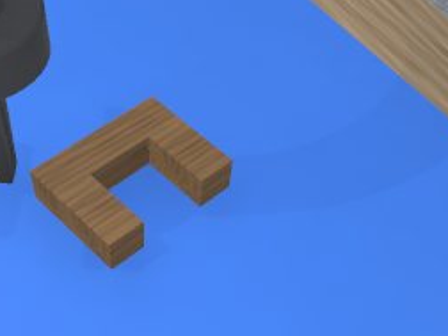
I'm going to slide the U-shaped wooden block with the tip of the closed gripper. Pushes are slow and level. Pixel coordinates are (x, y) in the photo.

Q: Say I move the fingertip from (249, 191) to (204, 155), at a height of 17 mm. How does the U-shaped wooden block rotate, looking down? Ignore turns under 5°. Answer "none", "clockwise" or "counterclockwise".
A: counterclockwise

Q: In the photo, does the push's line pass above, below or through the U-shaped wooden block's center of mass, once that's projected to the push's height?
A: Above it

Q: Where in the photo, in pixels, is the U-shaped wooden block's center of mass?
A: (126, 173)

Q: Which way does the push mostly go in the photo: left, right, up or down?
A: left
